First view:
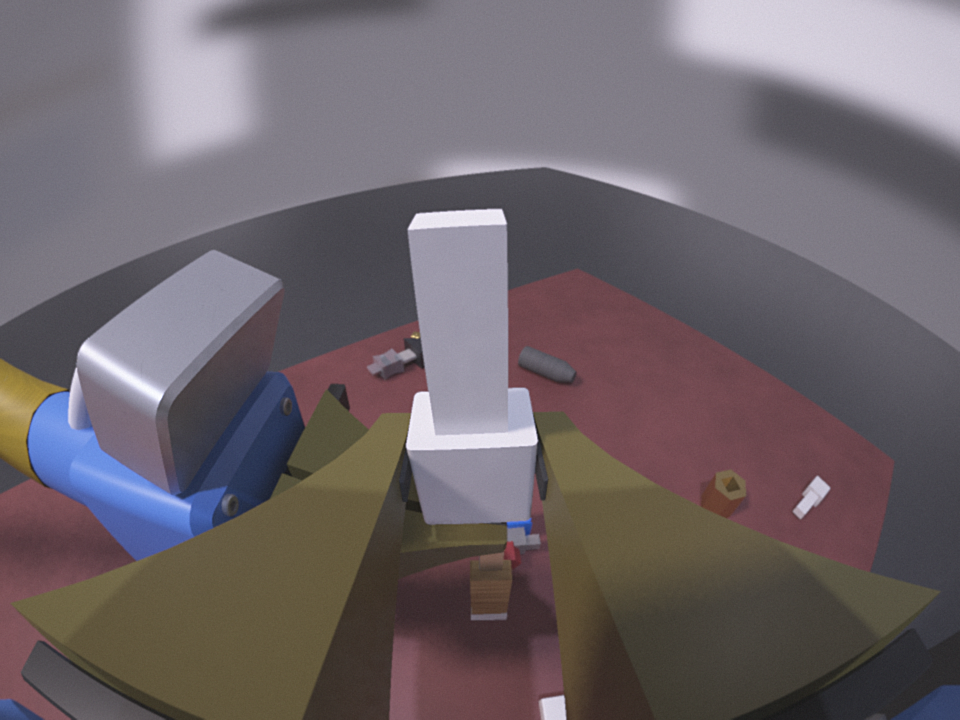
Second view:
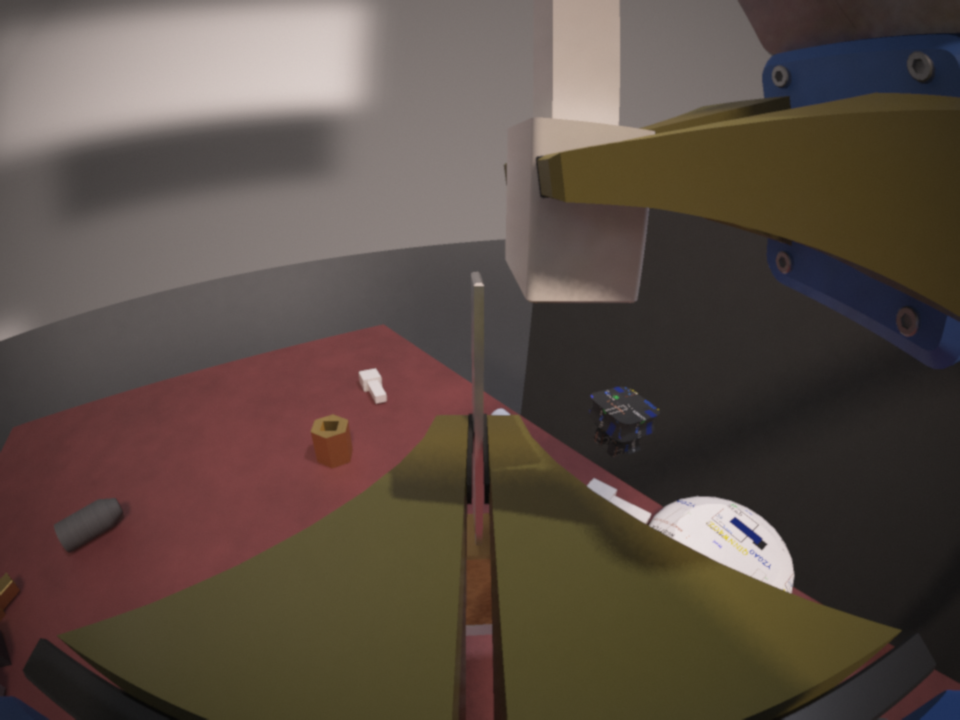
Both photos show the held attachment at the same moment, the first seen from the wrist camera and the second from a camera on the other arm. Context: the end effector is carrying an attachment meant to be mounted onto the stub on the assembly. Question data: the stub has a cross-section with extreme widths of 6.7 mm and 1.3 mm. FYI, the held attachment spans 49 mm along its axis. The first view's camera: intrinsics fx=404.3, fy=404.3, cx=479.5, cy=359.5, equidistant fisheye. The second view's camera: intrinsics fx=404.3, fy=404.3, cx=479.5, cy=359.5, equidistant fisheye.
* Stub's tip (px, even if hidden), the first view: (496, 454)
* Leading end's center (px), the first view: (477, 494)
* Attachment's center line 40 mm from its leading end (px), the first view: (462, 291)
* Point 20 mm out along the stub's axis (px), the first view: (500, 375)
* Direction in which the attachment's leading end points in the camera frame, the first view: [0.04, 0.83, 0.55]
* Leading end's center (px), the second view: (563, 277)
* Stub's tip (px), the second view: (477, 276)
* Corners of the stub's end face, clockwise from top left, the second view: (471, 271), (480, 271), (484, 283), (473, 283)
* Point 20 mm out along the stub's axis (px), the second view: (477, 129)
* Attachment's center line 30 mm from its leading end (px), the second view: (573, 46)
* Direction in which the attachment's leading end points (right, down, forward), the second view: [0.00, 0.88, 0.48]
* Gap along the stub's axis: 0.9 mm
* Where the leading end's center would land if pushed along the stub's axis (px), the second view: (563, 284)
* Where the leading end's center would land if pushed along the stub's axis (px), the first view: (477, 497)

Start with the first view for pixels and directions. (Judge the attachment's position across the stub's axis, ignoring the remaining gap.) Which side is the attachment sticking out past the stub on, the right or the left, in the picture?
left

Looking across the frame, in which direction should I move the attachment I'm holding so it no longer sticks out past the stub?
To the right.

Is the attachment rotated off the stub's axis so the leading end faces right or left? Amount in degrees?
Right, 2.5°

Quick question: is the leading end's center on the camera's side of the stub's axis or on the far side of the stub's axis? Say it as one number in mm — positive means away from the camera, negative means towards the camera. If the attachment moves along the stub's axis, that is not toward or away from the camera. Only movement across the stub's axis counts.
-11.2
